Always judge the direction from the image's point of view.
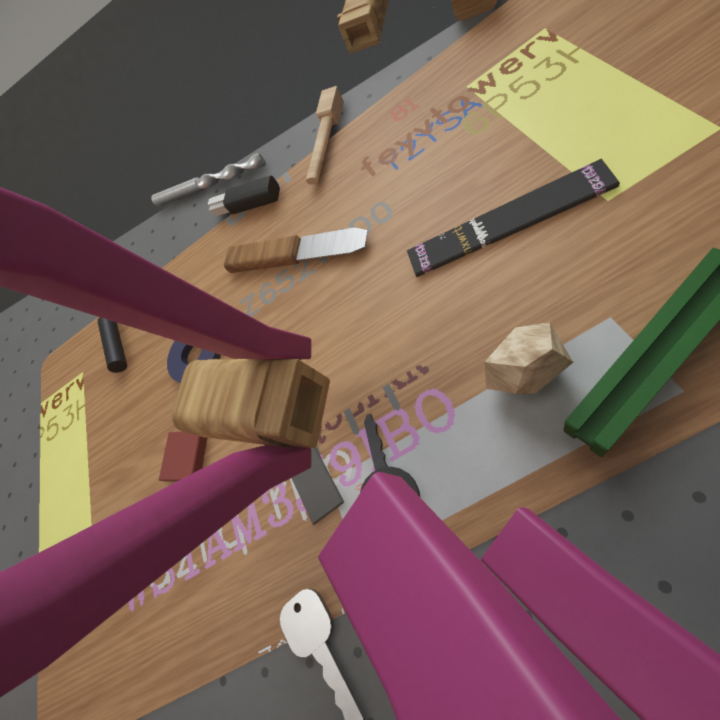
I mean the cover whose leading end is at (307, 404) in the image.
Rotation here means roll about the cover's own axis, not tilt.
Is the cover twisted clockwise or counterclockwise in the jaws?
clockwise

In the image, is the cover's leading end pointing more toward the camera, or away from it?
toward
